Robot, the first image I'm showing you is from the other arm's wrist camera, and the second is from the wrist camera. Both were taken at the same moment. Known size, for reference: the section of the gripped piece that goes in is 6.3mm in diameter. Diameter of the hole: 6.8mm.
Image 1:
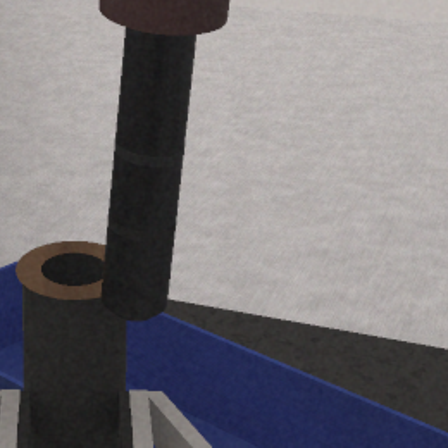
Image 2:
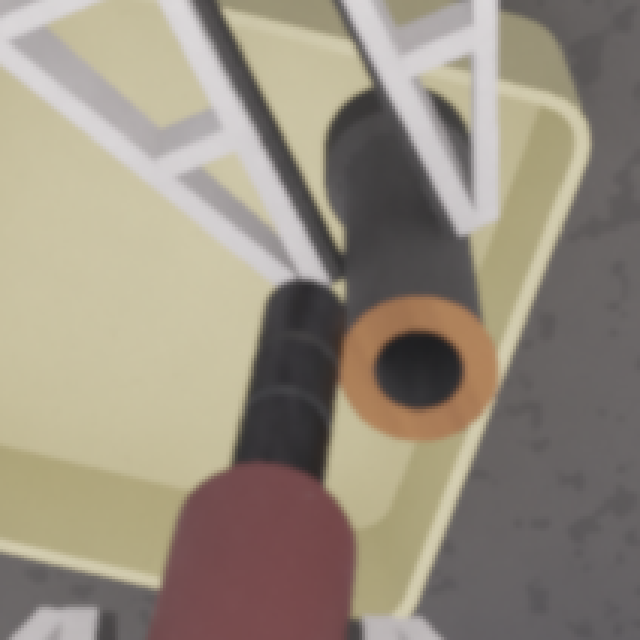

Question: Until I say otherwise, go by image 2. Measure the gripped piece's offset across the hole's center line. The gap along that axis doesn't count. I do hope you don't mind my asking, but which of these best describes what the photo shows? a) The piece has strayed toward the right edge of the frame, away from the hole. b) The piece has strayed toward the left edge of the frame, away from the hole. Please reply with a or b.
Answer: b

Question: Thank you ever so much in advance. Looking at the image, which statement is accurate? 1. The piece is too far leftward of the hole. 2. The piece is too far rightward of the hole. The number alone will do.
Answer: 1

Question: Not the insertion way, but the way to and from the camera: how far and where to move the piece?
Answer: 5 mm farther from the camera

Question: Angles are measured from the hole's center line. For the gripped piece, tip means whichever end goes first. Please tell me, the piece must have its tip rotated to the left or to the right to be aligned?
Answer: To the left.
